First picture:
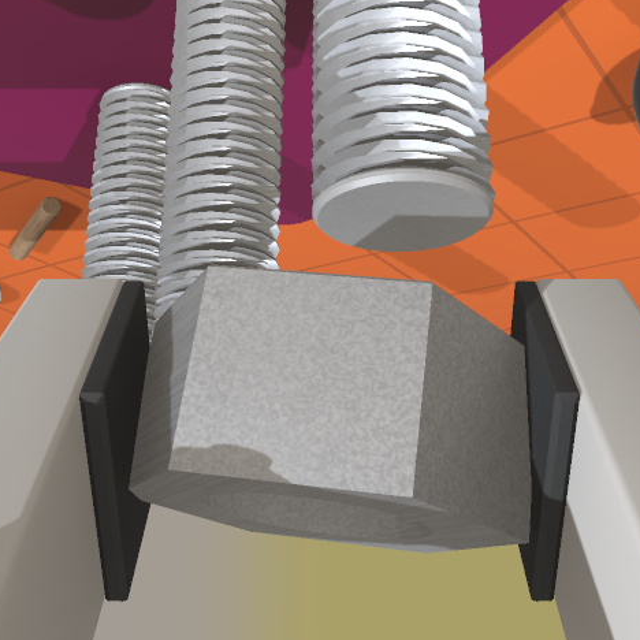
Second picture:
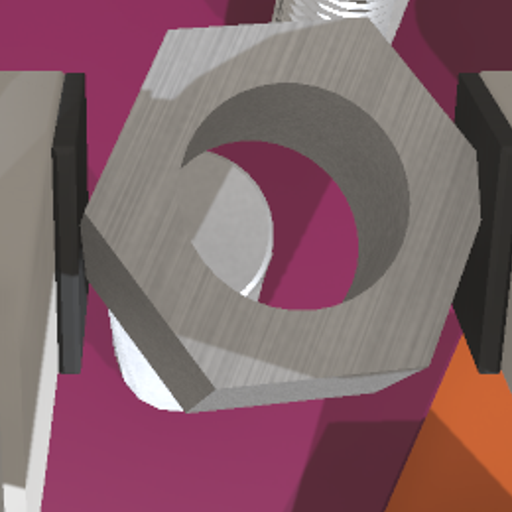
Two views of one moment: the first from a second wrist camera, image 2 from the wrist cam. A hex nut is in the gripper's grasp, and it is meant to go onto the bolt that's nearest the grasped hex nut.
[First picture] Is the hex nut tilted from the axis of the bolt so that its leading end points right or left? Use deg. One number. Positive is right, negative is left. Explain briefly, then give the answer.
Leading end at [340, 335]
10 mm back along its center line: [326, 439]
If it were straight, that would be at [341, 440]
The difference has a component of 14.2 px left
At about 10.92 px/mm, that's 14.2 / 10.92 = 1.3 mm
Its back end leans asin(1.3 / 10) = 7° that way, so its leading end points right
Answer: 7

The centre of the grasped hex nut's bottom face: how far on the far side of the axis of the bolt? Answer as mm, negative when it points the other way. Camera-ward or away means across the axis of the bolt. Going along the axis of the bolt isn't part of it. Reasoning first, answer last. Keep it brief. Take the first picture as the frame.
The first picture: leading end at [340, 335], bolt at [402, 219]
The second picture: leading end at [256, 240], bolt at [185, 230]
Let g be the gap along the axis, d the offset away from the first picture's camera, and s the offset to the right in the first picture
s ≈ -6.5 mm
In the first picture it looks 10.9 mm out along the axis: 0.91 g + 0.41 d + 0.01 s = 10.9
In the second picture it looks -0.4 mm out along the axis: 0.25 g + 0.96 d - 0.12 s = -0.4
Solving: g = 14.3 mm, d = -4.9 mm
Answer: -4.9

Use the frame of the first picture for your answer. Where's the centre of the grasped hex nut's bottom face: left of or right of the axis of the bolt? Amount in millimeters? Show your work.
Leading end at [340, 335], bolt at [402, 219]
Gap along the axis ≈ 14.3 mm
Pushed straight on, it lands at [340, 200]
Its miss has a component of 62.3 px left
Scale that way ≈ 9.64 px/mm
Offset = 62.3 / 9.64 = 6.5 mm
Answer: 6.5 mm left

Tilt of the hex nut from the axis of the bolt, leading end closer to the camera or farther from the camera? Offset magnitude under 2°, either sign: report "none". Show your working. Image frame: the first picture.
Leading end at [340, 335]
10 mm back along its center line: [326, 439]
If it were straight, that would be at [341, 440]
The difference has a component of 0.3 px closer to the camera
At about 2.33 px/mm, that's 0.3 / 2.33 = 0.1 mm
Its back end leans asin(0.1 / 10) = 1° that way, so its leading end points farther from the camera
Answer: none
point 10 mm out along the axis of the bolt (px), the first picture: [405, 308]
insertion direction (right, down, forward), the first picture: [0.00, -0.91, 0.41]
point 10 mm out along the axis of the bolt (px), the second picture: [187, 206]
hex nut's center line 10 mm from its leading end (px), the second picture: [278, 214]
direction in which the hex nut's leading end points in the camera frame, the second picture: [-0.13, 0.29, 0.95]
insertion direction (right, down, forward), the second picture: [0.00, 0.30, 0.95]
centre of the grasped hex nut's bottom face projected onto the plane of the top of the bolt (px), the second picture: [247, 272]

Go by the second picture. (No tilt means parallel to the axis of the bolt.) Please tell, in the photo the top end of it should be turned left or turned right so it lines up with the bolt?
left

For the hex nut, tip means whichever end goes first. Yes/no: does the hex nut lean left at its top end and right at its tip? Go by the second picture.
no
